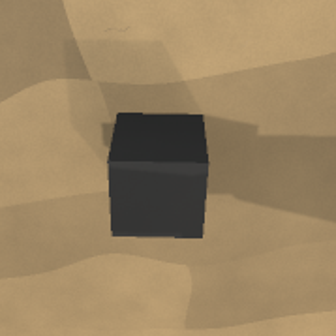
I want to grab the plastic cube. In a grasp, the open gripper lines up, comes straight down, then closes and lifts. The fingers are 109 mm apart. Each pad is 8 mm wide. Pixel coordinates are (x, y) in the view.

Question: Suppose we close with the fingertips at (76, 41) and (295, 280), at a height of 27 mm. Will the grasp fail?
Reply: Yes.
